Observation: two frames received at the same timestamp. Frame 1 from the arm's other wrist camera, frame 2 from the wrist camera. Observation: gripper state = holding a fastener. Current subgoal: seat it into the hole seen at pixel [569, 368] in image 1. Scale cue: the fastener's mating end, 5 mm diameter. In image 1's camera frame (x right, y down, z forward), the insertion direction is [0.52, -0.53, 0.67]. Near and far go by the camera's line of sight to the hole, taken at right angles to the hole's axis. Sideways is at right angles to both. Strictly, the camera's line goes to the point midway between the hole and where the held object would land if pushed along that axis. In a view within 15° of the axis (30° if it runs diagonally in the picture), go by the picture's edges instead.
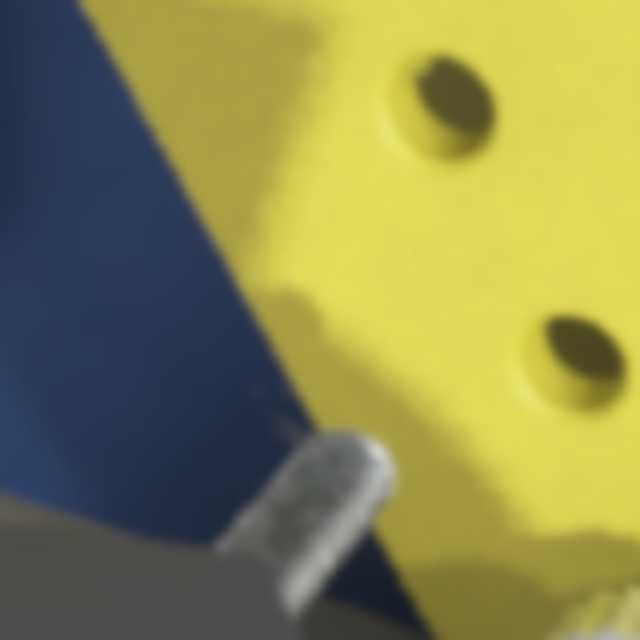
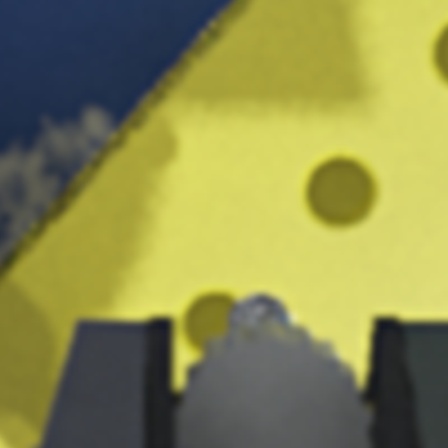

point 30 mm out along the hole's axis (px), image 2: [224, 420]
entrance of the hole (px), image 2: [215, 324]

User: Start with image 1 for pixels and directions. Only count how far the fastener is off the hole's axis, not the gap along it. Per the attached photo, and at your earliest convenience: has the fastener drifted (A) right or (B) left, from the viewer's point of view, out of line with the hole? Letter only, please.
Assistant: B

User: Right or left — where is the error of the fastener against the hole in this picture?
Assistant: Left
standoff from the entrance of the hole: 21 mm

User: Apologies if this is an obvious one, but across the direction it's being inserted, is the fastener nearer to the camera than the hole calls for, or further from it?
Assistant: nearer

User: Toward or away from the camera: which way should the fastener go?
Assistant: Away from the camera
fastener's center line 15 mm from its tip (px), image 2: [265, 371]
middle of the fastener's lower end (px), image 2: [260, 321]
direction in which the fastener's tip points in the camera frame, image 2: [0.02, -0.22, 0.97]
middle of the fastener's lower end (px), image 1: [349, 469]
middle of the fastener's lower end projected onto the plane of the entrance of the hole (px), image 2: [249, 268]
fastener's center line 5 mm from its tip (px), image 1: [306, 521]

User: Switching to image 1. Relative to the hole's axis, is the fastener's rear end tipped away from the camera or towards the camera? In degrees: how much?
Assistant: 1° away
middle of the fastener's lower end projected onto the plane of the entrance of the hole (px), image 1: [503, 285]
